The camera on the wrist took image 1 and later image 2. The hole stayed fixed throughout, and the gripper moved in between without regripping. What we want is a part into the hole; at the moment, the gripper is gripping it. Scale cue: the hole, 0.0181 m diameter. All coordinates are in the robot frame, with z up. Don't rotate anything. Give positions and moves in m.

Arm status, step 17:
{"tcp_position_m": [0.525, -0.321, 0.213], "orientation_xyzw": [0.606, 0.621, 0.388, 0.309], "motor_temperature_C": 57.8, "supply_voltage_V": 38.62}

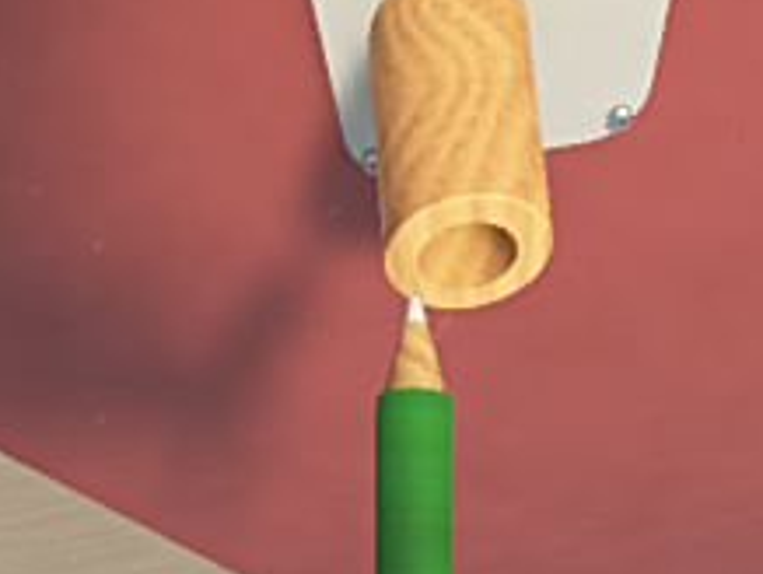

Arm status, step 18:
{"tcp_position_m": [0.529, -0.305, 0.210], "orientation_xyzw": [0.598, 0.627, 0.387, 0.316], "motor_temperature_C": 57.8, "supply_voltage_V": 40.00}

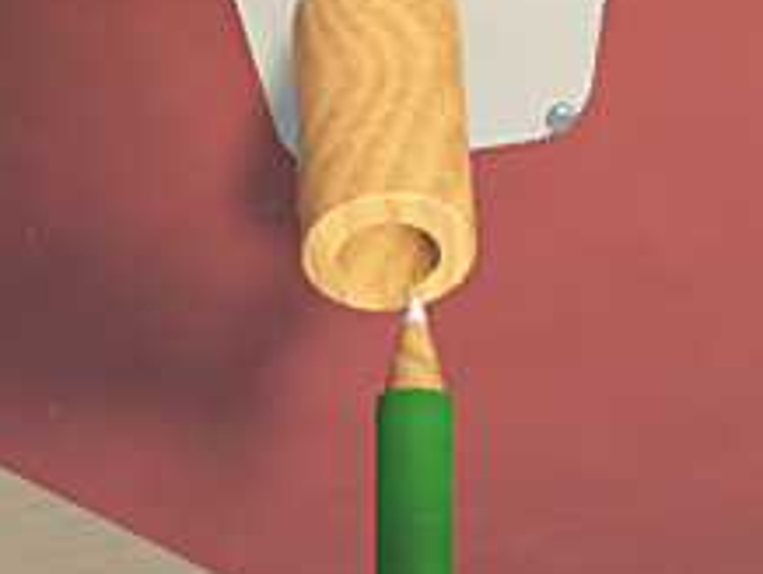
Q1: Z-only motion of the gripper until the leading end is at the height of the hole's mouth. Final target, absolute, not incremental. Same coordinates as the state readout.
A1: [0.529, -0.305, 0.207]

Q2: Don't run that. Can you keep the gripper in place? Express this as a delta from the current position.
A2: [0.000, 0.000, 0.000]
